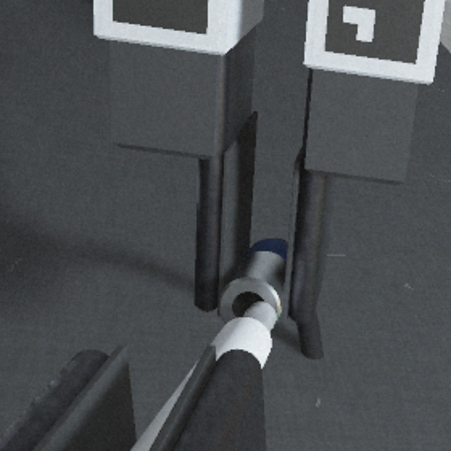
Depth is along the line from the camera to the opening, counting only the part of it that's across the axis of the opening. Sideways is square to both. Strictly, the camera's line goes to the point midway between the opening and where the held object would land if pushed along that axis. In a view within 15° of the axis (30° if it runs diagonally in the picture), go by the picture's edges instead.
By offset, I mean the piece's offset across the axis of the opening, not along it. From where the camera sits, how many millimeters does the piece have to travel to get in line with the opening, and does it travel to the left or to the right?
2.1 mm, to the left
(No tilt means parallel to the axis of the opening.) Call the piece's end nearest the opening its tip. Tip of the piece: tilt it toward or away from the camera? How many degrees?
Toward, 5°
